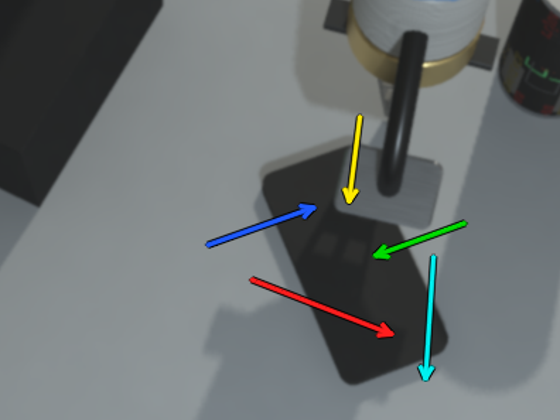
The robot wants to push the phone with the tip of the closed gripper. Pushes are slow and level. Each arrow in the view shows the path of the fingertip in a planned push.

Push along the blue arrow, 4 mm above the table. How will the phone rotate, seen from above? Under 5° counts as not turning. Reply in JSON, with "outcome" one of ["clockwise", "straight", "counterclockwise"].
{"outcome": "clockwise"}
